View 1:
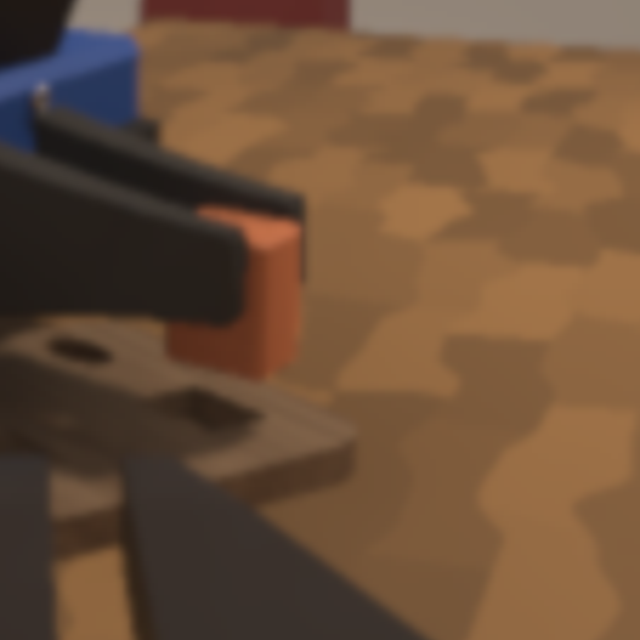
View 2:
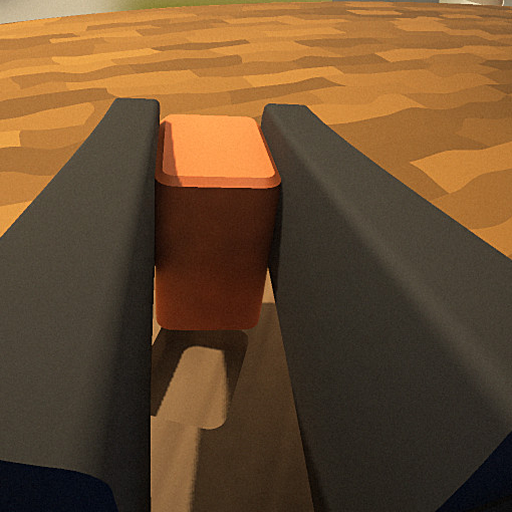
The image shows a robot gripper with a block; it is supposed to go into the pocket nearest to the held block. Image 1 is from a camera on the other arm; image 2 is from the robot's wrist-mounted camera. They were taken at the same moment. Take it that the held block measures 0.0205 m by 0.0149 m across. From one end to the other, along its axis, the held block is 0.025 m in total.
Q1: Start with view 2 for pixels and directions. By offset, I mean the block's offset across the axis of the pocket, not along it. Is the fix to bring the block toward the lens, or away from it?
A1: Toward the lens, 7.6 mm.
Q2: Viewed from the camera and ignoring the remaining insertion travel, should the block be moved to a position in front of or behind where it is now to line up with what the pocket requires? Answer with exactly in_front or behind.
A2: in_front
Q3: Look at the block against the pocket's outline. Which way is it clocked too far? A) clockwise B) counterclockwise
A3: B
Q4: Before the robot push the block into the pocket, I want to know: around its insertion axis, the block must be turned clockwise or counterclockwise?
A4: Clockwise
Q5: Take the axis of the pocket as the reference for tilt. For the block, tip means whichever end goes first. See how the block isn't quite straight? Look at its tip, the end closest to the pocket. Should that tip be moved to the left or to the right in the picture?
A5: Right
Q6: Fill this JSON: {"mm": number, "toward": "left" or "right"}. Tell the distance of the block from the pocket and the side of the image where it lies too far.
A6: {"mm": 2.7, "toward": "right"}
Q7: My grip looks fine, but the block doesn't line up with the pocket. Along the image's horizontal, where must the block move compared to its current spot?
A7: To the left of it.
